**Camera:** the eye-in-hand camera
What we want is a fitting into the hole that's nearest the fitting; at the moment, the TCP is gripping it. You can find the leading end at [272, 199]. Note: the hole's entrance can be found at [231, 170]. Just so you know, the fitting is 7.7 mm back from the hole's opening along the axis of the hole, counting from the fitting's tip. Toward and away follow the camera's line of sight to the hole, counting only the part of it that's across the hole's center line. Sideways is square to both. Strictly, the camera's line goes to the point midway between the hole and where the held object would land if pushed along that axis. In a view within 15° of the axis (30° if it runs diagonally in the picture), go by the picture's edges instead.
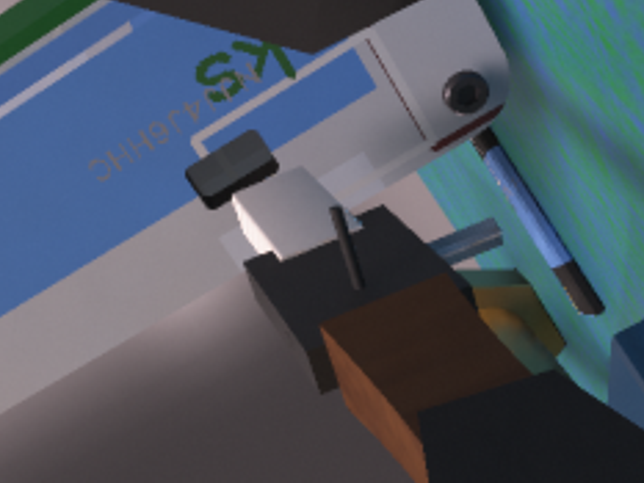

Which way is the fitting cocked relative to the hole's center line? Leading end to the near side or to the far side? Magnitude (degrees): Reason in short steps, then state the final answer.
Leading end at [272, 199]
30 mm back along its center line: [372, 314]
If it were straight, that would be at [333, 338]
The difference has a component of 6.8 px to the near side
At about 9.83 px/mm, that's 6.8 / 9.83 = 0.7 mm
Its back end leans asin(0.7 / 30) = 1° that way, so its leading end points to the far side
Answer: far side, 1°
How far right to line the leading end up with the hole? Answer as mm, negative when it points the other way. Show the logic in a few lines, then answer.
Leading end at [272, 199], hole at [231, 170]
Gap along the axis ≈ 7.7 mm
Pushed straight in, it lands at [261, 172]
Its miss has a component of 26.3 px right
Scale that way ≈ 9.02 px/mm
Offset = 26.3 / 9.02 = 2.9 mm
Answer: -2.9
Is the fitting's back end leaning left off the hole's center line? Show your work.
Leading end at [272, 199]
30 mm back along its center line: [372, 314]
If it were straight, that would be at [333, 338]
The difference has a component of 45.2 px right
At about 11.85 px/mm, that's 45.2 / 11.85 = 3.8 mm
Its back end leans asin(3.8 / 30) = 7° that way, so its leading end points left
Answer: no
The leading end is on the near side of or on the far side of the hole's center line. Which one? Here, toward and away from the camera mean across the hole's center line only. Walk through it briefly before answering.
Leading end at [272, 199], hole at [231, 170]
Gap along the axis ≈ 7.7 mm
Pushed straight in, it lands at [261, 172]
Its miss has a component of 13.0 px to the far side
Scale that way ≈ 8.06 px/mm
Offset = 13.0 / 8.06 = 1.6 mm
Answer: far side
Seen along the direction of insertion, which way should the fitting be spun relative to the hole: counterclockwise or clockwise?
It should be spun counterclockwise.
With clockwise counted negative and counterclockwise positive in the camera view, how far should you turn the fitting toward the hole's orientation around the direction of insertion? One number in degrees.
+13°
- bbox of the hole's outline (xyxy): [181, 126, 282, 213]
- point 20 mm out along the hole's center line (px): [261, 247]
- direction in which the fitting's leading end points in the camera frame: [-0.11, -0.39, 0.91]
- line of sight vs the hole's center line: 24°
